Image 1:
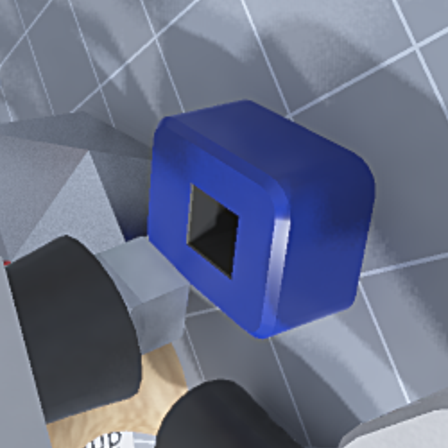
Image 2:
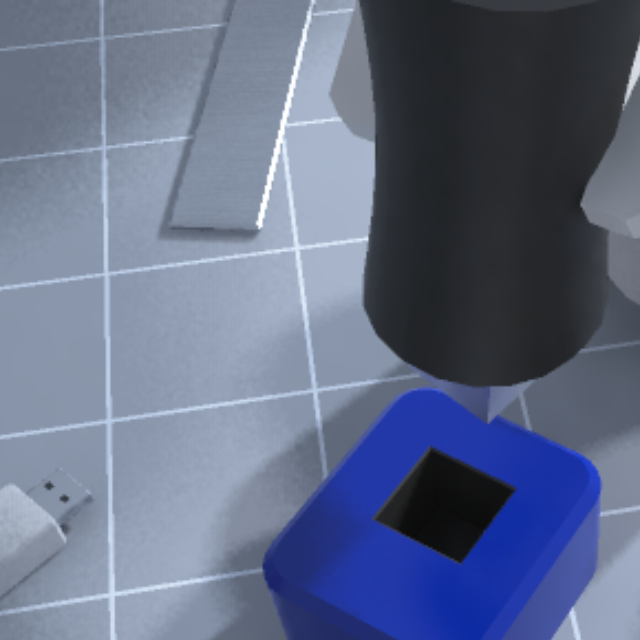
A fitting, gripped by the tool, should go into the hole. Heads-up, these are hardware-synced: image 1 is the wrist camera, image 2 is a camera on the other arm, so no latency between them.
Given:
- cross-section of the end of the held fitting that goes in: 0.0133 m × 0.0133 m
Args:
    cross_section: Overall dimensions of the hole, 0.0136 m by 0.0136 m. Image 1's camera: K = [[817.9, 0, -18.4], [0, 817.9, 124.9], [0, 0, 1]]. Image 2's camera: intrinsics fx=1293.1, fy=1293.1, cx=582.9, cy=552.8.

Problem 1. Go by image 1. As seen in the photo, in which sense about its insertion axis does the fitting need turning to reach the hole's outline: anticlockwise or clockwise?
anticlockwise
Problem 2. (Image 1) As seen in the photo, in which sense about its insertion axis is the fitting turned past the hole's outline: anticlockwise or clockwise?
clockwise
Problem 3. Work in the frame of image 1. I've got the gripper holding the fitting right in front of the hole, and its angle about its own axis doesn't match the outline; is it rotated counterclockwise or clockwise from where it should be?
It's rotated 9° clockwise from where it should be.
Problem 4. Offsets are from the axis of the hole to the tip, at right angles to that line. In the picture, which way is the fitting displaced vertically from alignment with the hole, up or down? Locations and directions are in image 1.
Down
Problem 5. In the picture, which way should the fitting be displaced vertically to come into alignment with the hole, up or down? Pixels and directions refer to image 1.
Up
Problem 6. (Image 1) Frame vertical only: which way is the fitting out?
Toward the bottom
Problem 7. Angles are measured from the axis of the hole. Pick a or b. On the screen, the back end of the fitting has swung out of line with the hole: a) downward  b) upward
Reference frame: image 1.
a
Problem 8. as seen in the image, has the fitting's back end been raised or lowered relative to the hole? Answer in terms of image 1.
it's been lowered.
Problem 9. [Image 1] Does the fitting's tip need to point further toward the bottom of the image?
Yes
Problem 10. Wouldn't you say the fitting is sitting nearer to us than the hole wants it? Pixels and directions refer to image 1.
Yes
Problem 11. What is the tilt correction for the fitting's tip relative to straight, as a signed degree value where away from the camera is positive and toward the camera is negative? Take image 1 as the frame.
+3°
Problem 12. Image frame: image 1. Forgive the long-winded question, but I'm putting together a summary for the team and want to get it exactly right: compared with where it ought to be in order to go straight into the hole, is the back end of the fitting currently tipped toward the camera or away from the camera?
Away
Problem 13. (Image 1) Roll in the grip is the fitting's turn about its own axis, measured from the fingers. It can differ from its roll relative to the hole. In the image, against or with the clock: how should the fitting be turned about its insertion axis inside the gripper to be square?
against the clock
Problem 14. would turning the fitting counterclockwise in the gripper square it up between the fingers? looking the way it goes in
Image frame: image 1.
yes
